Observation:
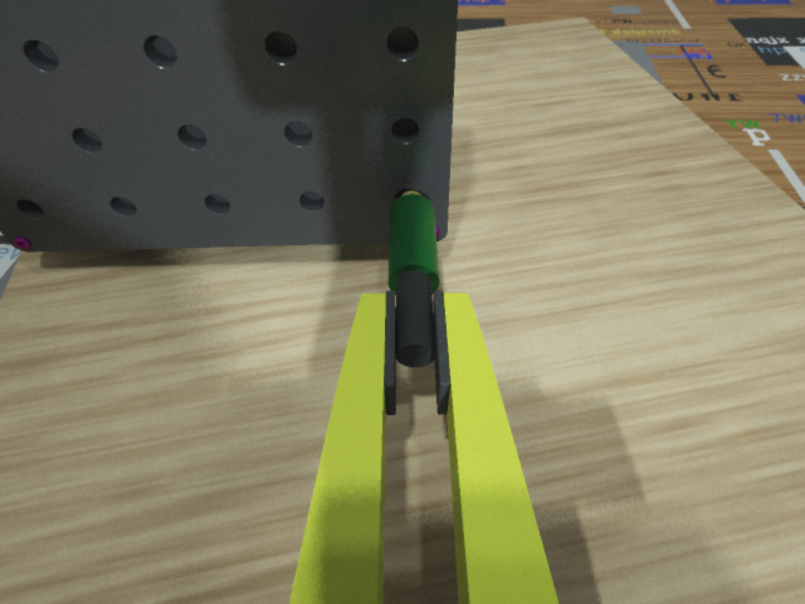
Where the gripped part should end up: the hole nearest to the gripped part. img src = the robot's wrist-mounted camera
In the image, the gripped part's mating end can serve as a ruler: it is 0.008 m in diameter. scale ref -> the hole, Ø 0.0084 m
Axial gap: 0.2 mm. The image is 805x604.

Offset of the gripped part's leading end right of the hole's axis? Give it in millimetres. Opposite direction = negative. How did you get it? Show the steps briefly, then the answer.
Leading end at (411, 199), hole at (407, 199)
Gap along the axis ≈ 0.2 mm
Pushed straight in, it lands at (411, 199)
Its miss has a component of 4.4 px right
Scale that way ≈ 2.9 px/mm
Offset = 4.4 / 2.9 = 1.5 mm
So: +1.5

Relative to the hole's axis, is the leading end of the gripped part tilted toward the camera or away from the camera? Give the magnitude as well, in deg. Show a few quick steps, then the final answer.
Leading end at (411, 199)
50 mm back along its center line: (414, 310)
If it were straight, that would be at (414, 310)
The difference has a component of 0.0 px away from the camera
At about 2.31 px/mm, that's 0.0 / 2.31 = 0.0 mm
Its back end leans asin(0.0 / 50) = 0° that way
So: 0°

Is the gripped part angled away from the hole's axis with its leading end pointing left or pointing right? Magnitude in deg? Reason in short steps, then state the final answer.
Leading end at (411, 199)
50 mm back along its center line: (414, 310)
If it were straight, that would be at (414, 310)
The difference has a component of 0.0 px left
At about 3.56 px/mm, that's 0.0 / 3.56 = 0.0 mm
Its back end leans asin(0.0 / 50) = 0° that way
So: 0°

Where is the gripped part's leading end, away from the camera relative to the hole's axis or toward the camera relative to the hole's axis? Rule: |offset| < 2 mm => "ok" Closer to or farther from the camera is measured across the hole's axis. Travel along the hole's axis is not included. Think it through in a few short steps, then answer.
Leading end at (411, 199), hole at (407, 199)
Gap along the axis ≈ 0.2 mm
Pushed straight in, it lands at (411, 199)
Its miss has a component of 0.2 px away from the camera
Scale that way ≈ 2.35 px/mm
Offset = 0.2 / 2.35 = 0.1 mm
So: ok

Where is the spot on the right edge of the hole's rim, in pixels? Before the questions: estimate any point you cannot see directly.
(419, 199)

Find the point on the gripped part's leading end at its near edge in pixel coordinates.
(411, 190)

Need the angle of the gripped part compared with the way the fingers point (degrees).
0
